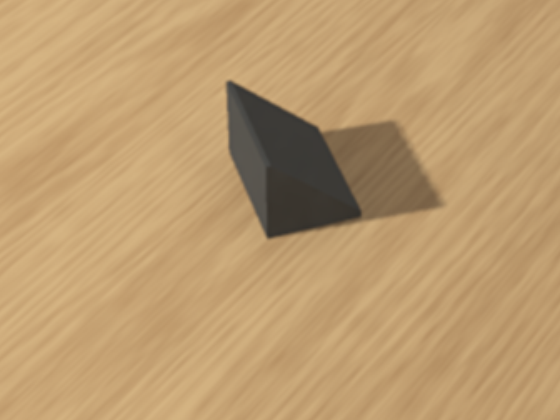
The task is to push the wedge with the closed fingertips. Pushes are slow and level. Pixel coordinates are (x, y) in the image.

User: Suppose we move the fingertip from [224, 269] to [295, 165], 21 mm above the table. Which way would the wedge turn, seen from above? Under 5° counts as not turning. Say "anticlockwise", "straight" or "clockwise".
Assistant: anticlockwise
